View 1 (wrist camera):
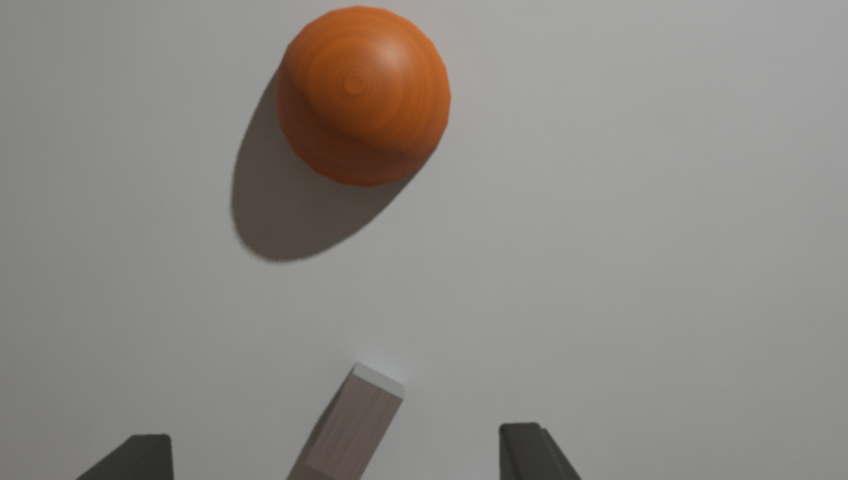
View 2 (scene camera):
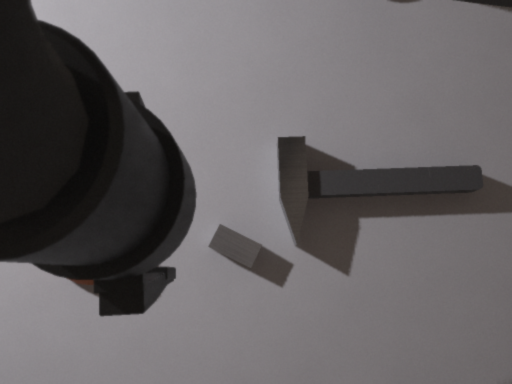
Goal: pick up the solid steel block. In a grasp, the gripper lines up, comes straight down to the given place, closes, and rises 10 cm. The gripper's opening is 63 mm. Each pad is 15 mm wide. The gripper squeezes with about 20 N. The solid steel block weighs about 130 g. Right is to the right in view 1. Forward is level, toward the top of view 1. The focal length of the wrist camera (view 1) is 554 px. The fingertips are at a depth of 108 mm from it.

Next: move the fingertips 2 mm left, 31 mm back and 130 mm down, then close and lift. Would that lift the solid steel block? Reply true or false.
true

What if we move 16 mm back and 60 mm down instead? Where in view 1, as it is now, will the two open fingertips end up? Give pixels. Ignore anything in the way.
(263, 422) and (469, 415)

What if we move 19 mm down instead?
(211, 434) and (487, 425)
